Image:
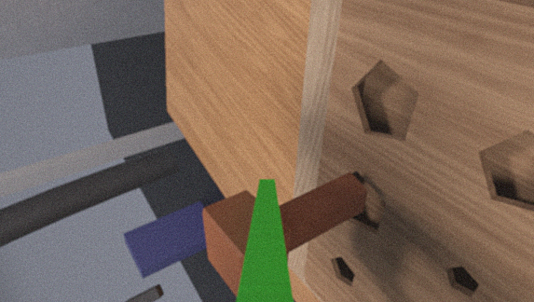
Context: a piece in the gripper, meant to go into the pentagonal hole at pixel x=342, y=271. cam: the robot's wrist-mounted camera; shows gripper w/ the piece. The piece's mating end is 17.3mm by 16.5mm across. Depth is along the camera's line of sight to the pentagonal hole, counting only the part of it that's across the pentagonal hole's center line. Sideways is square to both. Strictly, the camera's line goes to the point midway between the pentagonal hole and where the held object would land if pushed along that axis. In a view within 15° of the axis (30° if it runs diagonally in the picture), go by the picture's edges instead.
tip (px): (352,191)
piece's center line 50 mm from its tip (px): (251,243)
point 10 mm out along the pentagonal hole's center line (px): (328,280)
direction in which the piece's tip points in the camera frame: [0.82, -0.34, 0.46]
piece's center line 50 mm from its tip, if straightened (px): (251,243)
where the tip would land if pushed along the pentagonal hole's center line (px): (365,184)
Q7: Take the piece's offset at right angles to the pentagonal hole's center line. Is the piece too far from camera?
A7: No
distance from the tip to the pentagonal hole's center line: 0.0598 m
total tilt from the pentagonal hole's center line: 0.0°
